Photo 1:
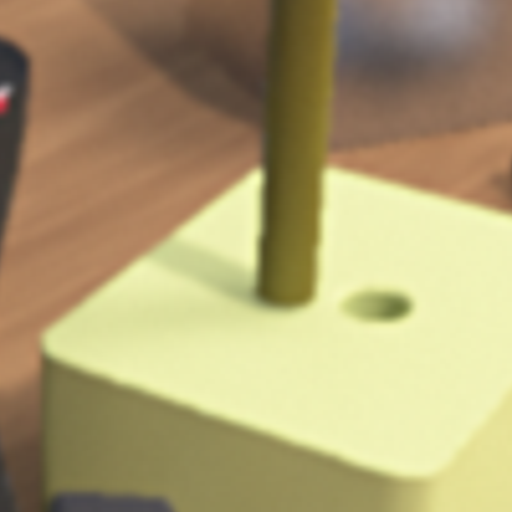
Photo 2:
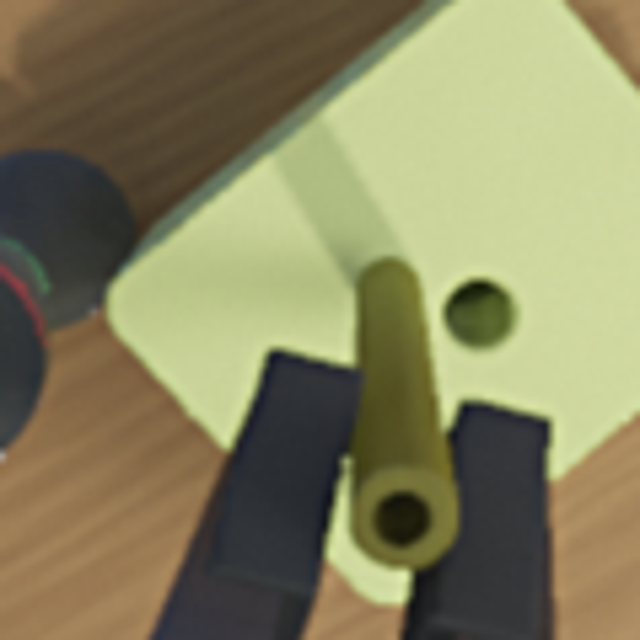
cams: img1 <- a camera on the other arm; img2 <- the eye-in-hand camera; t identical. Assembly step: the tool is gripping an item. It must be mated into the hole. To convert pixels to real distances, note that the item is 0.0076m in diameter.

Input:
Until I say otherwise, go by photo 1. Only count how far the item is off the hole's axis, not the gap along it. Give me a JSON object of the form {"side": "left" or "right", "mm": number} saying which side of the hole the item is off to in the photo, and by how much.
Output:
{"side": "left", "mm": 10.5}
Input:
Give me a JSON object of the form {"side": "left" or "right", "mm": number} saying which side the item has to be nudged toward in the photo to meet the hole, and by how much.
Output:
{"side": "right", "mm": 10.5}
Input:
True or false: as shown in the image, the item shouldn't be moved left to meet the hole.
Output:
True
